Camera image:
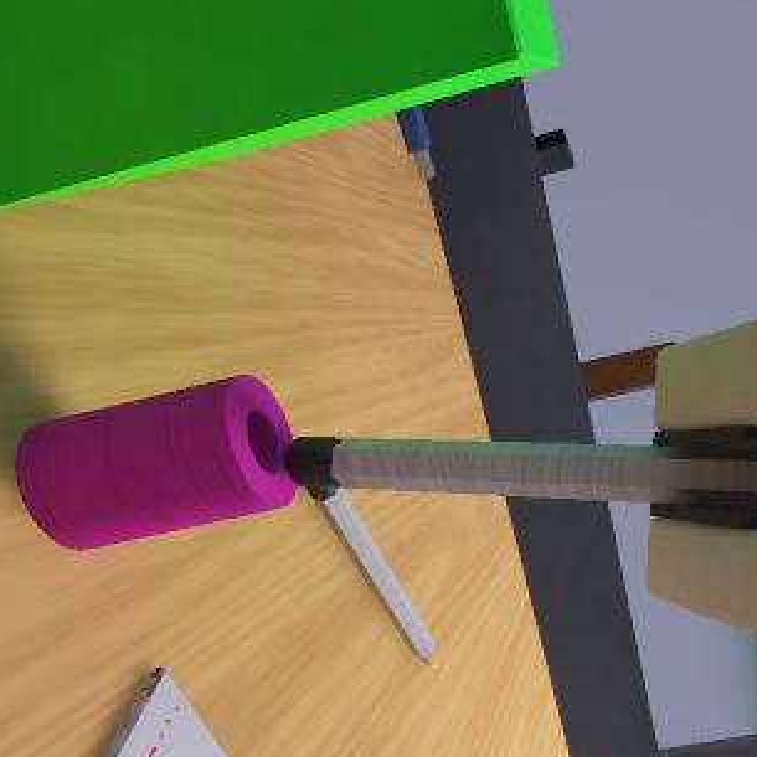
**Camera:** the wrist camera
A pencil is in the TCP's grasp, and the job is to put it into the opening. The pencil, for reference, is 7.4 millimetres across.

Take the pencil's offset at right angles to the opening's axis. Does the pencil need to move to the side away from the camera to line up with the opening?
No

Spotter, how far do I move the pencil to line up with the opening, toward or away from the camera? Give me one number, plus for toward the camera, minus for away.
+6.3 mm

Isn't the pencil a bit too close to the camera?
No

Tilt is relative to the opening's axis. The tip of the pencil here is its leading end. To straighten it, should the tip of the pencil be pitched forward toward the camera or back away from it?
The tip should be pitched forward toward the camera.

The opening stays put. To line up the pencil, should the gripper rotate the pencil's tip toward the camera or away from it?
Rotate the tip 14° toward the camera.

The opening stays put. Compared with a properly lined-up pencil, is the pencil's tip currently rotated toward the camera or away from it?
The tip is rotated 14° away from the camera.

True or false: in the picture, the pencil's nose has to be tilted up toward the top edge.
False

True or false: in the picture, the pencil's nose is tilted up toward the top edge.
True

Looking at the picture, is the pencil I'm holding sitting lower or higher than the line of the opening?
lower

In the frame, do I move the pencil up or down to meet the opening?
up
